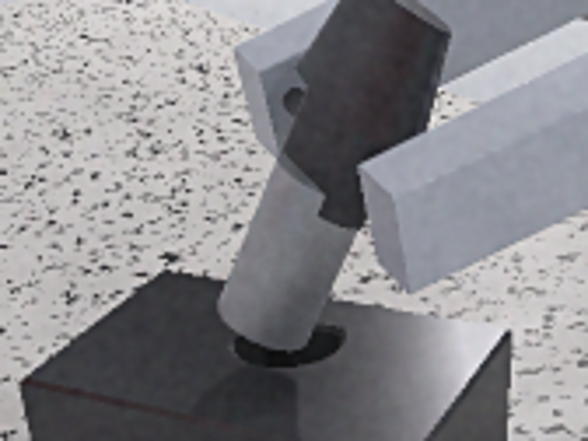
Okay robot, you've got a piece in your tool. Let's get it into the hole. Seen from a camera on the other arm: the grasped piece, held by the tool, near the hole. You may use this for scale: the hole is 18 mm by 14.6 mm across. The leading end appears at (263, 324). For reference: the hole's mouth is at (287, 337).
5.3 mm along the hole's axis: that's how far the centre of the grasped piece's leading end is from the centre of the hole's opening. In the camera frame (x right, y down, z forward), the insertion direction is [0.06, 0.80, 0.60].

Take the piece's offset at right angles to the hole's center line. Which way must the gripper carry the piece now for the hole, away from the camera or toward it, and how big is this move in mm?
Away from the camera, 4.9 mm.
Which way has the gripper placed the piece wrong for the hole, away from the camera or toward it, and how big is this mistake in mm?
Toward the camera, 4.9 mm.
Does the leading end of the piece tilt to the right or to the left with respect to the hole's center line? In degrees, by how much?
Left, 26°
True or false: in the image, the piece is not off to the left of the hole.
False
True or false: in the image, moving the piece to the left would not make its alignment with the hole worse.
False
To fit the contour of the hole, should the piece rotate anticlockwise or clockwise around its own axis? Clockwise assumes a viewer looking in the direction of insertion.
Anticlockwise
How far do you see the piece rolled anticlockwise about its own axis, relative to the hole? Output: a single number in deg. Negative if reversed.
-35
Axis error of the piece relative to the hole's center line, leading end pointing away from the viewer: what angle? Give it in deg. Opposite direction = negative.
-1
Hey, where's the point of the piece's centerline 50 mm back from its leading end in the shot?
(397, 15)
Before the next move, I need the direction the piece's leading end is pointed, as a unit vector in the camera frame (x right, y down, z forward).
[-0.38, 0.76, 0.52]
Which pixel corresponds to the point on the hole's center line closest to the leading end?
(285, 308)
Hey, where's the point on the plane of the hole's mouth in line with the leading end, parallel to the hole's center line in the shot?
(265, 353)
